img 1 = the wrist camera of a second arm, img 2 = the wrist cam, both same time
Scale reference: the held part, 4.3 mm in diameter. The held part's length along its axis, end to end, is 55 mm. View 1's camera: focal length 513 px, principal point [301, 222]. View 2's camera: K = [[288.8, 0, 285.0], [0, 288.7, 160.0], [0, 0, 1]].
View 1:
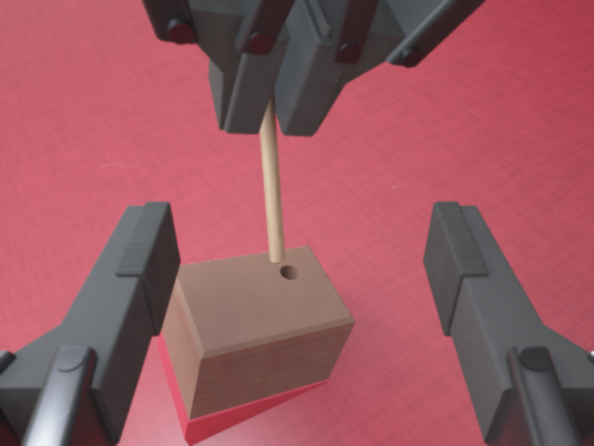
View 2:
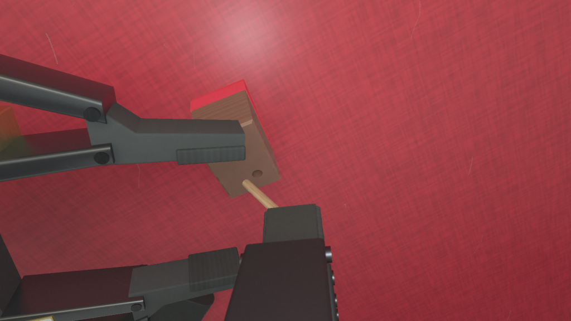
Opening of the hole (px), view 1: [289, 272]
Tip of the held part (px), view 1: [278, 261]
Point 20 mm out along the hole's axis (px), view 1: [304, 224]
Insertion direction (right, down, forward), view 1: [-0.23, 0.74, 0.63]
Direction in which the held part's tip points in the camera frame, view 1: [0.05, 0.94, 0.35]
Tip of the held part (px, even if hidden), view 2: [245, 182]
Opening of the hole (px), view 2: [257, 173]
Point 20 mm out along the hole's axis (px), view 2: [263, 200]
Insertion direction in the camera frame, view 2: [-0.23, -0.65, 0.73]
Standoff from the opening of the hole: 12 mm
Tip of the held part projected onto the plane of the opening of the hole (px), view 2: [242, 166]
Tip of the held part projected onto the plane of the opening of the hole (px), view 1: [269, 290]
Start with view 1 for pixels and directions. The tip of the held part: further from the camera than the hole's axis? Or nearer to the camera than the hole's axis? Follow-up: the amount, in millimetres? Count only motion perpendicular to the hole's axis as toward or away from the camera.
Nearer, 9 mm
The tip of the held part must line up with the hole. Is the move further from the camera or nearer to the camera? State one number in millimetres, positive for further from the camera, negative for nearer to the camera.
9
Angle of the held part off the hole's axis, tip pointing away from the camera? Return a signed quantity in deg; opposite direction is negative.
-17
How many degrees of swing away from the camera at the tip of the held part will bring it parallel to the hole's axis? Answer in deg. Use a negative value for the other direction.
17
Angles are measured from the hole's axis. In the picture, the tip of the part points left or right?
right
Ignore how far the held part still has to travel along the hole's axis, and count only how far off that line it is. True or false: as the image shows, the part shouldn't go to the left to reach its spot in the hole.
True
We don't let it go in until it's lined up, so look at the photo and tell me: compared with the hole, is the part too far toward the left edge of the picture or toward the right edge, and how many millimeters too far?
Toward the left edge, 4 mm
